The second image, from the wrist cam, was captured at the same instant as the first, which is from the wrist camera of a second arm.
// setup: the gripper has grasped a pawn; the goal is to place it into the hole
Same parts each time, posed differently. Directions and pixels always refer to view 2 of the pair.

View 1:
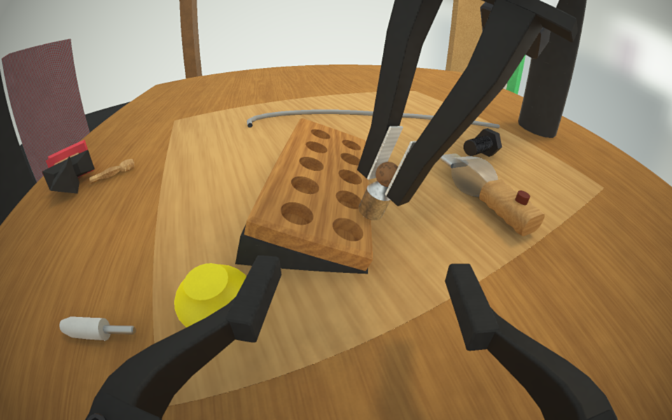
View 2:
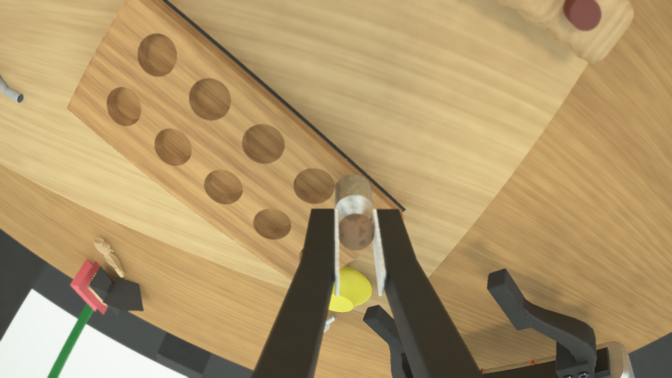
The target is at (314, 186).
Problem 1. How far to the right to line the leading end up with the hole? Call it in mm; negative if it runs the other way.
-15.0

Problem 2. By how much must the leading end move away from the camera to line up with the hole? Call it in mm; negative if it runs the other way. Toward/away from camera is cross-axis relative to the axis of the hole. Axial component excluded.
0.6

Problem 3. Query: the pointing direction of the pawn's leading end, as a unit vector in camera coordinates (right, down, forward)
[-0.01, -0.57, 0.82]

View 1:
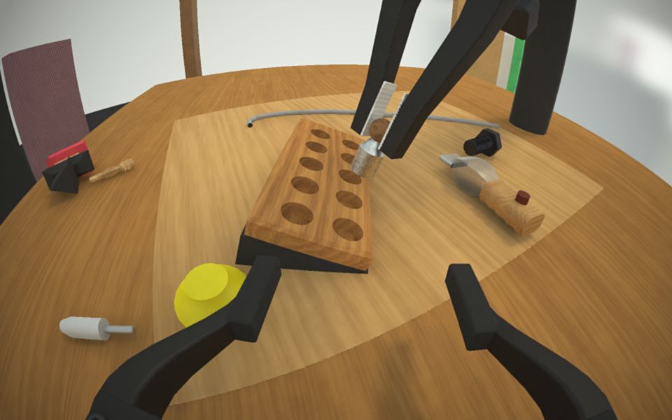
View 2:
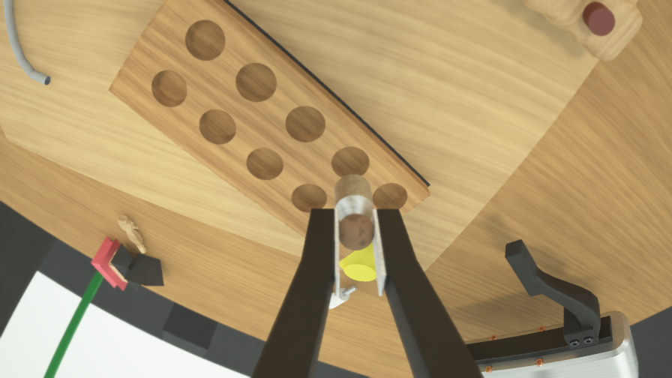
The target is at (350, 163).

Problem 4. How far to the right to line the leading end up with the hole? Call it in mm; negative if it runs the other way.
0.0

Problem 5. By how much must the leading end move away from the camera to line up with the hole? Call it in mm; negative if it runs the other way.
0.0

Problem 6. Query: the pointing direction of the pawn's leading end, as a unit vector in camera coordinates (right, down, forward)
[-0.01, -0.57, 0.82]

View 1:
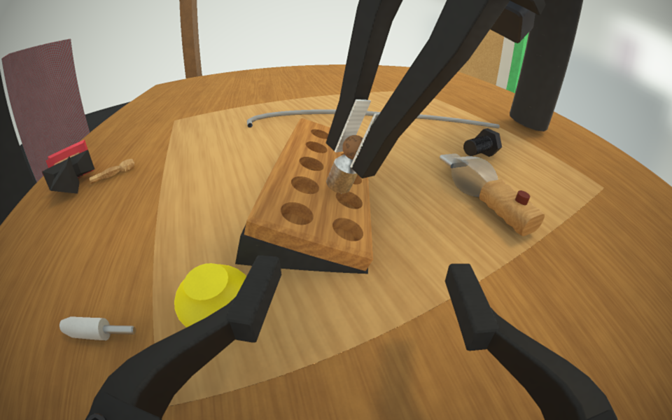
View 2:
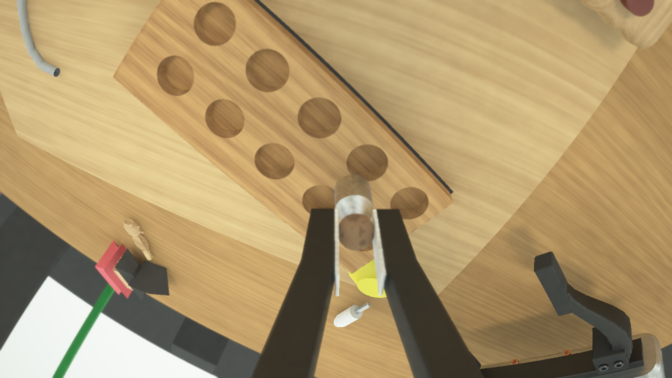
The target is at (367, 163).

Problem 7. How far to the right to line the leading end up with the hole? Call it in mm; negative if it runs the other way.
5.9

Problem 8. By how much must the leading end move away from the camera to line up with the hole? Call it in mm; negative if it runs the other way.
-7.3

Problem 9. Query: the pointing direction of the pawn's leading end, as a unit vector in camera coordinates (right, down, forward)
[-0.01, -0.57, 0.82]
